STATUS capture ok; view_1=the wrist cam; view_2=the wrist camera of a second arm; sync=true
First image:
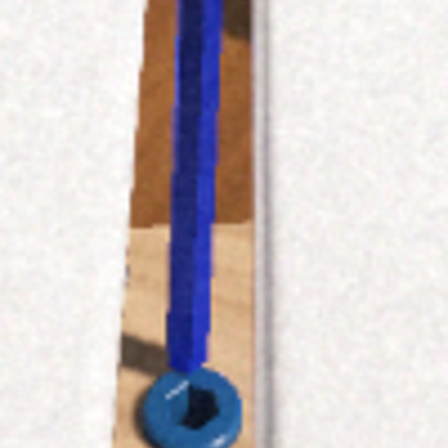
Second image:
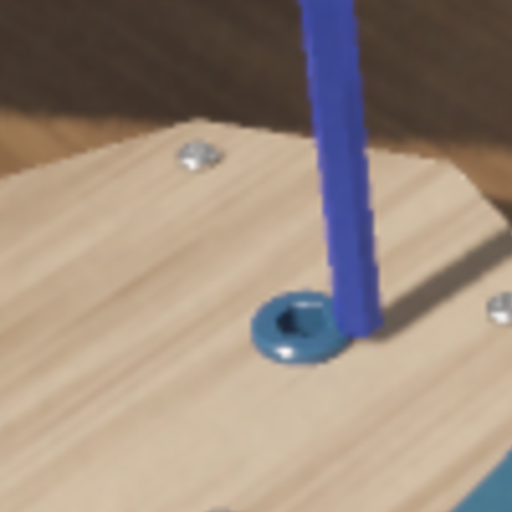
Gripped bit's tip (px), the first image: [186, 356]
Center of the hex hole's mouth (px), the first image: [192, 405]
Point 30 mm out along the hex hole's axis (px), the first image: [192, 137]
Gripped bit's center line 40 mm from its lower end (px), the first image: [199, 13]
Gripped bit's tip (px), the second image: [359, 325]
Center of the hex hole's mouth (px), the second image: [302, 319]
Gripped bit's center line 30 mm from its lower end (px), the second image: [331, 45]
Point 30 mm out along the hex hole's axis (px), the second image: [287, 37]
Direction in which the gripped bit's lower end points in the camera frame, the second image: [0.07, 0.74, 0.67]
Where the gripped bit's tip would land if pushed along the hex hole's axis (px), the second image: [359, 327]
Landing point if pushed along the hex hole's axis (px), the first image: [186, 358]

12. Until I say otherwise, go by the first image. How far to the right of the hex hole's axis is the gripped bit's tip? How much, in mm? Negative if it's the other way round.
-0.5

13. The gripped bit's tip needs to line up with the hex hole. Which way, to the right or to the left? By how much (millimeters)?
Right, 0.5 mm

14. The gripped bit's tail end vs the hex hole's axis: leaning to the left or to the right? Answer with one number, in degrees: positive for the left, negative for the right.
-2

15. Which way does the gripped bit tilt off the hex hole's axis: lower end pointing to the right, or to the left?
Left

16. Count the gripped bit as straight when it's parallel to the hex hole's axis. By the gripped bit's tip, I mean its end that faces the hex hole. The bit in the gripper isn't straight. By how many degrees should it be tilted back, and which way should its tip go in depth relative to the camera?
2°, tip toward the camera

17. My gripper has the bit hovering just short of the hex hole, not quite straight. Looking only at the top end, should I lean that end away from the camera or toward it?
Away from the camera.

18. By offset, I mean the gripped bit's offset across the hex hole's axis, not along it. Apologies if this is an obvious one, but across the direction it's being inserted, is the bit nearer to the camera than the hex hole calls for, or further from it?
further

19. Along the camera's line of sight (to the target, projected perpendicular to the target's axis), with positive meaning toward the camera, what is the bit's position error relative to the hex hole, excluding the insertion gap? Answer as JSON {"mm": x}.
{"mm": -5.3}
